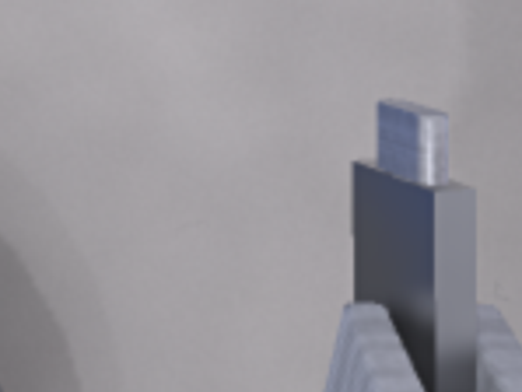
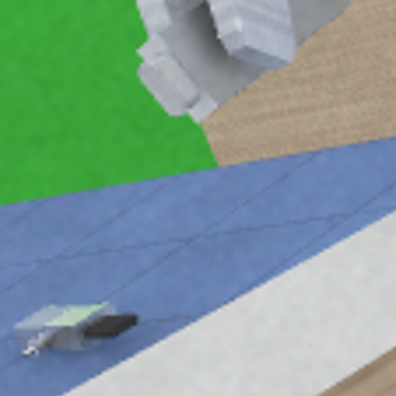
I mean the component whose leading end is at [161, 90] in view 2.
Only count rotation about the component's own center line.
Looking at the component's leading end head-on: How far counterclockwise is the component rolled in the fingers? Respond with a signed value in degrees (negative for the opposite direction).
+13
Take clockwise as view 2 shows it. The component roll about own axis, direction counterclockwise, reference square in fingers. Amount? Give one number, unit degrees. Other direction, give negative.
+13
